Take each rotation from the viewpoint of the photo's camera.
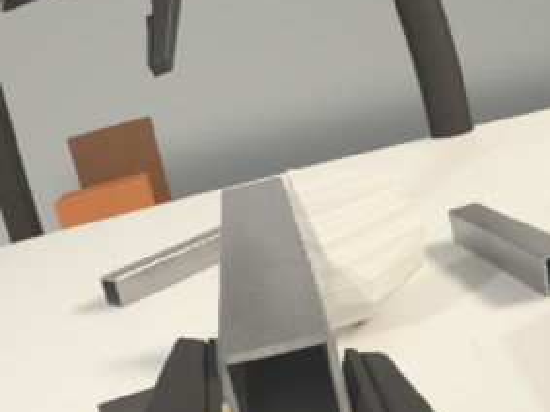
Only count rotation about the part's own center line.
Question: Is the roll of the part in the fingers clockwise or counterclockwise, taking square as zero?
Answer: counterclockwise

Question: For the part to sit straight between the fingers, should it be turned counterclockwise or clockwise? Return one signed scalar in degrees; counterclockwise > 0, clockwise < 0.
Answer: -20
